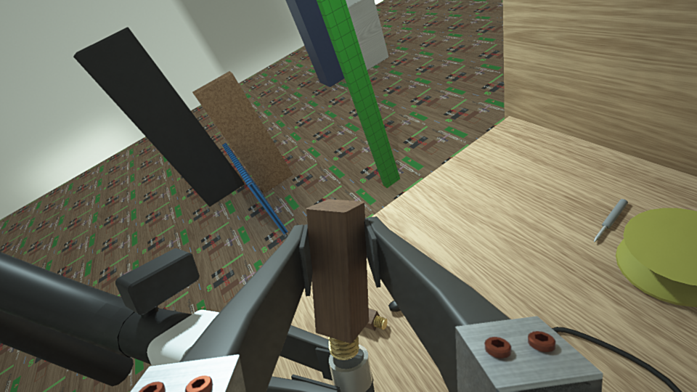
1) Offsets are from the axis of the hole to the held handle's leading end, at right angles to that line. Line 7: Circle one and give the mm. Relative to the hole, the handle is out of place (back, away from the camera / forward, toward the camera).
Forward, toward the camera, 1.3 mm

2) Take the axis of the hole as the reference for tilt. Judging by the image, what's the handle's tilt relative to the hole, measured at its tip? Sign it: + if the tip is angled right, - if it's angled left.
-6.7°

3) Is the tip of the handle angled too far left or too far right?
Too far left

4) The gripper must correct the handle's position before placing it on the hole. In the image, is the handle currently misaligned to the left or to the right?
To the left

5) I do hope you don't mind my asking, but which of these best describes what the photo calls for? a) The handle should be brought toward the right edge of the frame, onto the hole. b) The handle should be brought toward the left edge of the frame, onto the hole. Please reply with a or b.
a

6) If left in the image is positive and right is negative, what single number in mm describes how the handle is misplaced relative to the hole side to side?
+1.5 mm
